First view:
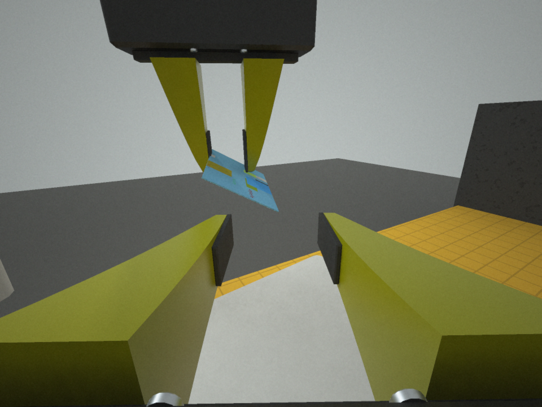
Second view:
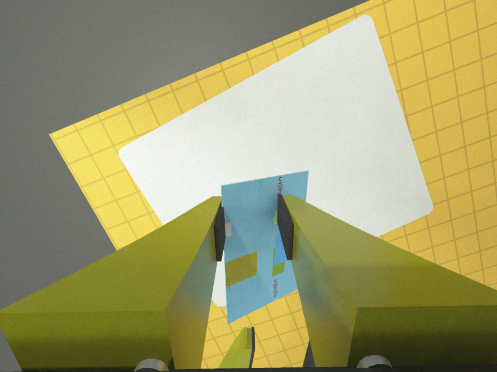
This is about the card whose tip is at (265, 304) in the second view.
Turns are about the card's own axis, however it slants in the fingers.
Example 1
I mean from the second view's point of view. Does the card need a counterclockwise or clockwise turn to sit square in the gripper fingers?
clockwise
